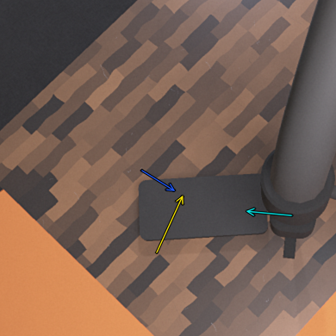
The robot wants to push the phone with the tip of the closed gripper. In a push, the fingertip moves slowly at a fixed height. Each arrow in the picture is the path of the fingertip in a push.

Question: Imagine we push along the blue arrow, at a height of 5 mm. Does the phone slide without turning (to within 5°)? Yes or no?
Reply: No
